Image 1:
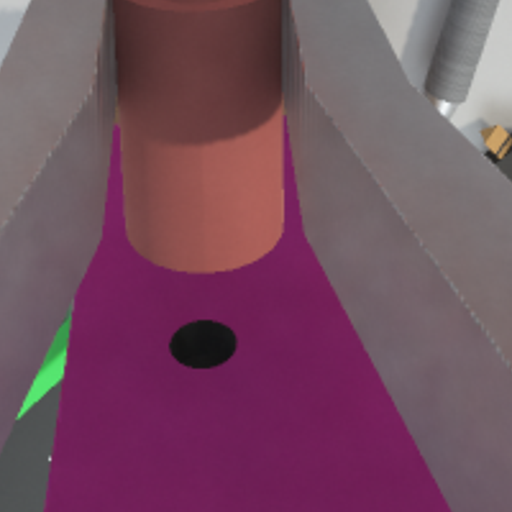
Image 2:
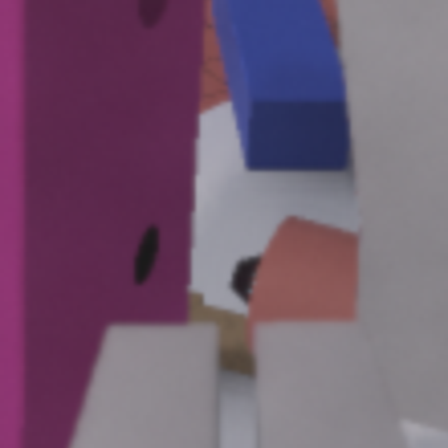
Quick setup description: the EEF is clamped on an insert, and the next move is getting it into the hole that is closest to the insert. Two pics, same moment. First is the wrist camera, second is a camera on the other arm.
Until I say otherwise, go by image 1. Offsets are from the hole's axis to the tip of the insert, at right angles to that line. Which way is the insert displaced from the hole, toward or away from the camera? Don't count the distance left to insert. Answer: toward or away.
toward
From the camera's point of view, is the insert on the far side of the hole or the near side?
The near side
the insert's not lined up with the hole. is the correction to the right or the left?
to the left
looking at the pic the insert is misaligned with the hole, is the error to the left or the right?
to the right
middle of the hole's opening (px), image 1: (203, 343)
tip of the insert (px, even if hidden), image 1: (205, 258)
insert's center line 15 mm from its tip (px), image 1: (201, 139)
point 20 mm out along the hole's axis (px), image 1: (194, 193)
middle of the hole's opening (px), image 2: (146, 255)
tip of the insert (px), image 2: (237, 275)
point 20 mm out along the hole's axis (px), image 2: (296, 296)
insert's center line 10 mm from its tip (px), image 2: (313, 297)
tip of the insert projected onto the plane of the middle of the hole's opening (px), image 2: (144, 249)
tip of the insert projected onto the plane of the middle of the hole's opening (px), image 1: (211, 351)
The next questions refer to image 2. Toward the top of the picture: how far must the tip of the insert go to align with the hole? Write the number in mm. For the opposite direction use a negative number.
-1
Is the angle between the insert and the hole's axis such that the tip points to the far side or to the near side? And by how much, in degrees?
far side, 1°
